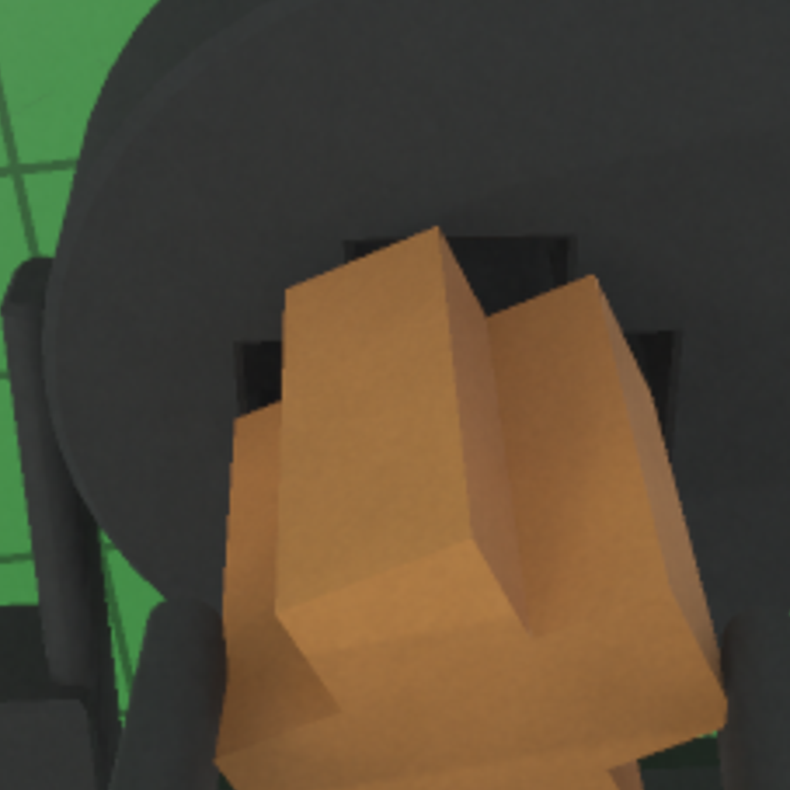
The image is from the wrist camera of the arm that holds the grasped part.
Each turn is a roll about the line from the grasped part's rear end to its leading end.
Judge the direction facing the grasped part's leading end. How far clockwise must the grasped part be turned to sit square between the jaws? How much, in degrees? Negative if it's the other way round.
-24
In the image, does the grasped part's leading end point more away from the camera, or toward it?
Away
